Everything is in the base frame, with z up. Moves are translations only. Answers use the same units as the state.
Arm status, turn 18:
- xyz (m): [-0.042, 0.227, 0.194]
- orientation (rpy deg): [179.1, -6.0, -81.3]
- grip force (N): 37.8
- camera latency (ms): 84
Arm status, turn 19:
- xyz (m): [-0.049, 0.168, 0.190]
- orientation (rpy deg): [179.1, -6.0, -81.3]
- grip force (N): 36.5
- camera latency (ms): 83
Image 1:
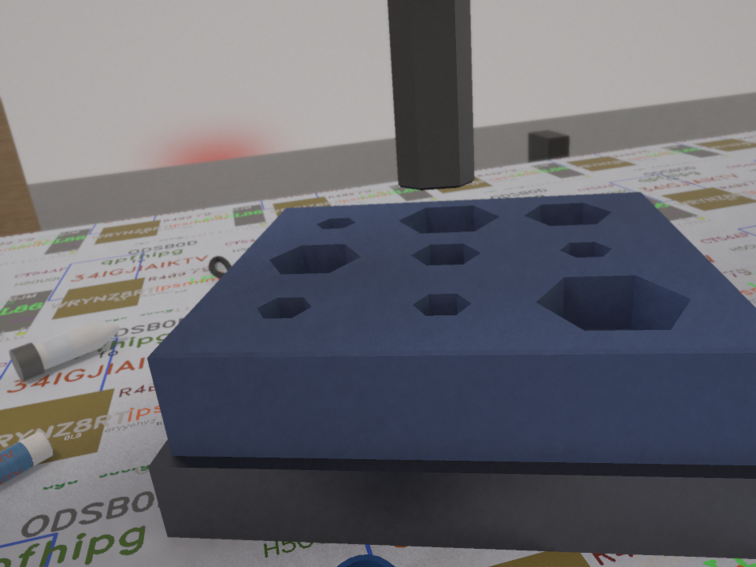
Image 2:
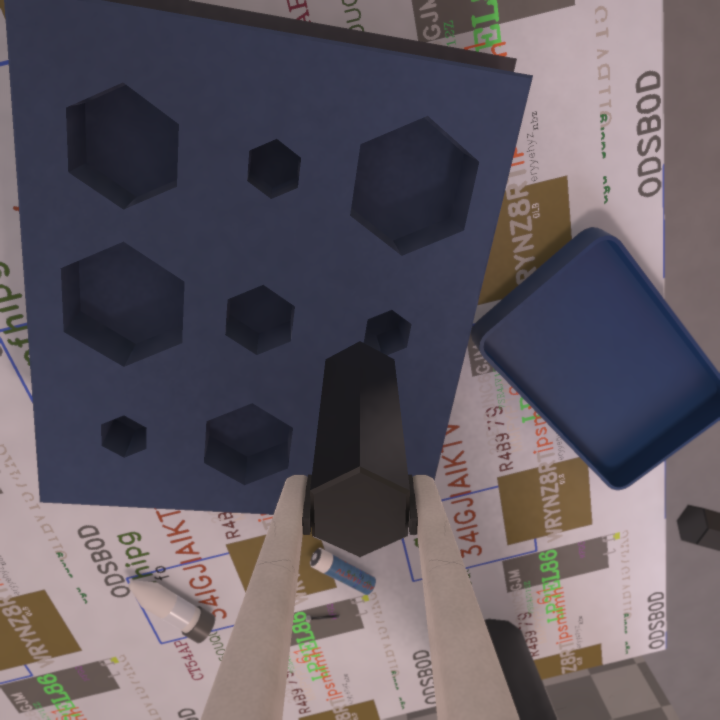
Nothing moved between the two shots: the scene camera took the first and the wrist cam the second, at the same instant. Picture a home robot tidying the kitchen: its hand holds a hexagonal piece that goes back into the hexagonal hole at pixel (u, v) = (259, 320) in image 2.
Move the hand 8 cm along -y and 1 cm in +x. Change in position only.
[0.010, -0.080, 0.000]

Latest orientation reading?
[179.1, -6.0, -81.3]

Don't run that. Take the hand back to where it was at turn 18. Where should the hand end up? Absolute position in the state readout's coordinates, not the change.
[-0.042, 0.227, 0.194]
